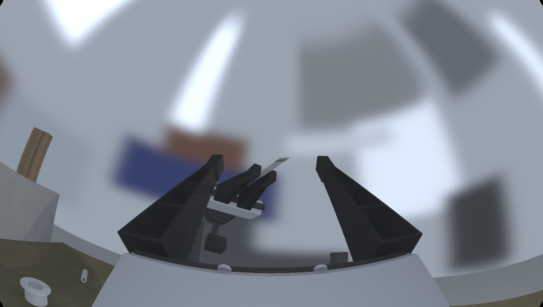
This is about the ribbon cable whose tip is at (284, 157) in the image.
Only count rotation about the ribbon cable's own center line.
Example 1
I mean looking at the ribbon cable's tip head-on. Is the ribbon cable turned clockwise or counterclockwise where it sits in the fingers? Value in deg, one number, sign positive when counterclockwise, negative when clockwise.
26
